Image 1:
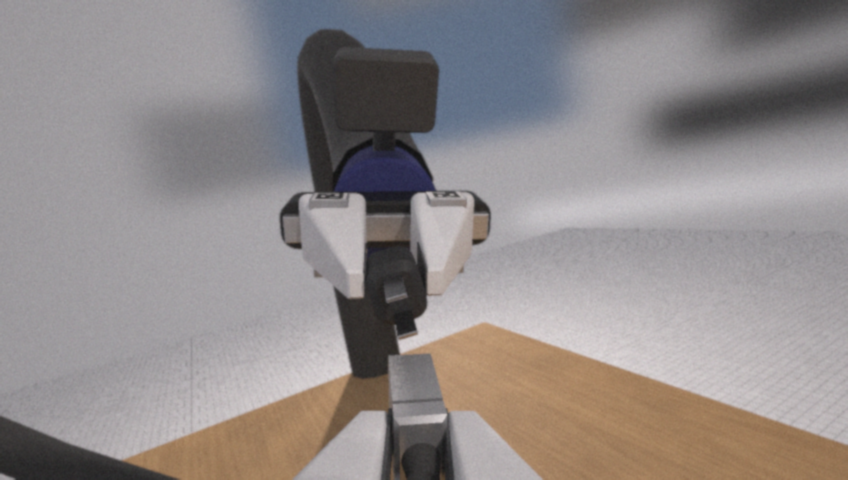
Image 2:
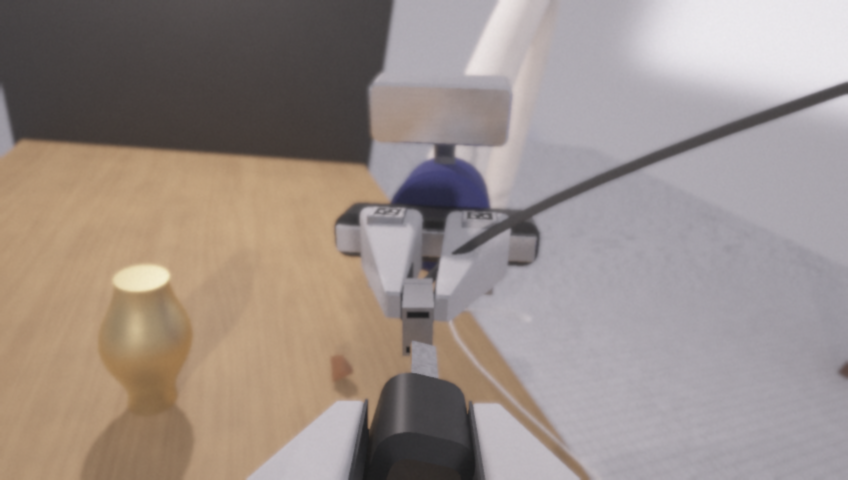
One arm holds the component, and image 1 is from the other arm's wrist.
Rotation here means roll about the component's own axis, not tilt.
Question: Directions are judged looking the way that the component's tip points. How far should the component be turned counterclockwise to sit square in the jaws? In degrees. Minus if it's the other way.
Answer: 15
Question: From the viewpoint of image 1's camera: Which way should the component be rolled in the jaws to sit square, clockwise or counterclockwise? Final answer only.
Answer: Clockwise
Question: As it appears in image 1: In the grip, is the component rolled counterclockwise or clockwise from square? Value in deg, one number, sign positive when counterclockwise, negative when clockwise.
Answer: 15
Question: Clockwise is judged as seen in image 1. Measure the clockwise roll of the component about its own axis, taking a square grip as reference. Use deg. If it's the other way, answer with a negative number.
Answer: -15
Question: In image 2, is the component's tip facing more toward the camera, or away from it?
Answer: Away
